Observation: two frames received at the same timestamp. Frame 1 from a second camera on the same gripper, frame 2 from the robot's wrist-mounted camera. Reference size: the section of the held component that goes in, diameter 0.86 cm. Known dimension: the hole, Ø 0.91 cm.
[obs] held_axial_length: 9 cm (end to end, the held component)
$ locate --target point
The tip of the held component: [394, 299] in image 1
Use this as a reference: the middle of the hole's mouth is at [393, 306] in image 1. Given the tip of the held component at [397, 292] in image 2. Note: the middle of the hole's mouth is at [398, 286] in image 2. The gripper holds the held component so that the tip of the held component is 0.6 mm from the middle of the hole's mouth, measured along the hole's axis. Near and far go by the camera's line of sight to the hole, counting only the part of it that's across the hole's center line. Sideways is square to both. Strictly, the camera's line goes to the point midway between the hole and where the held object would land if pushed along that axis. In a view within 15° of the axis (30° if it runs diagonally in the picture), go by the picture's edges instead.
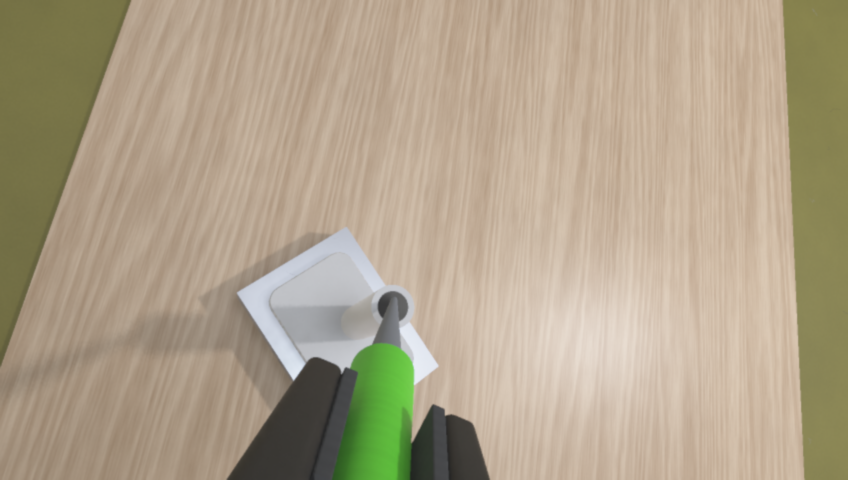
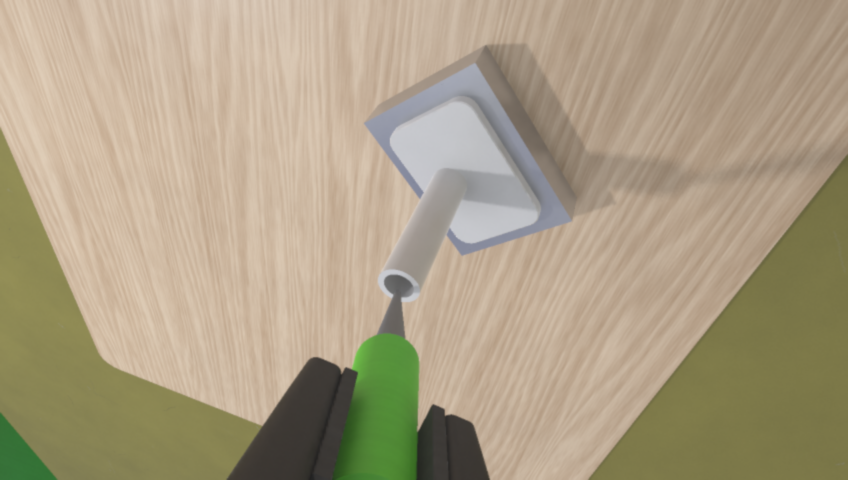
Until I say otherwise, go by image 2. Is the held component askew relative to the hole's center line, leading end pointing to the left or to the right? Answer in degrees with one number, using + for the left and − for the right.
6

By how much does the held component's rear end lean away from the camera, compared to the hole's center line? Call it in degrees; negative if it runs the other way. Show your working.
If it were straight, the held component would be seen about 51° from end-on
It's seen about 20° from end-on
Its rear end leans 51 - 20 = 31° nearer to the camera, so its leading end points further from the camera
Answer: -31

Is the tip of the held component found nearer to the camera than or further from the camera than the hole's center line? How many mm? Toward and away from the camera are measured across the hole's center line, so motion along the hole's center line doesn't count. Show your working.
Image 2: leading end at [397, 292], hole at [398, 286]
Image 1: leading end at [394, 299], hole at [393, 306]
Let g be the gap along the axis, d the offset away from image 2's camera, and s the offset to the right in image 2
s ≈ 0.5 mm
In image 2 it looks 1.7 mm out along the axis: 0.77 g + 0.64 d = 1.7
In image 1 it looks -1.7 mm across the axis (down is positive): -0.71 d - 0.7 s = -1.7
Solving: g = 0.6 mm, d = 1.9 mm
Answer: 1.9 mm further
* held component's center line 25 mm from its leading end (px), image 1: [388, 335]
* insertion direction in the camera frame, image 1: [-0.31, 0.24, 0.92]
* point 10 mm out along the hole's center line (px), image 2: [386, 311]
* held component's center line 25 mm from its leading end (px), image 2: [392, 327]
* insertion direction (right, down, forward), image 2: [0.31, -0.62, 0.72]
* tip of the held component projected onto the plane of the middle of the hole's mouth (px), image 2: [398, 290]
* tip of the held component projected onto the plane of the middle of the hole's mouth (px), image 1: [393, 299]
